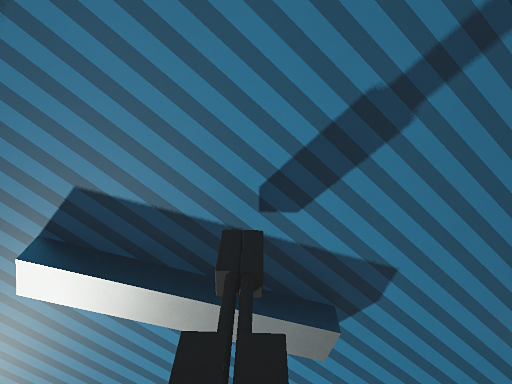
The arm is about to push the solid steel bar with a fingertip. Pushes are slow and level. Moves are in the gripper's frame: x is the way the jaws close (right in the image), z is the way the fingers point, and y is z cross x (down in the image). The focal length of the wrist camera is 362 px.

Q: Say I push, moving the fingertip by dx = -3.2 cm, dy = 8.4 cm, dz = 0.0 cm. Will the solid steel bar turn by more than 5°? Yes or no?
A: Yes
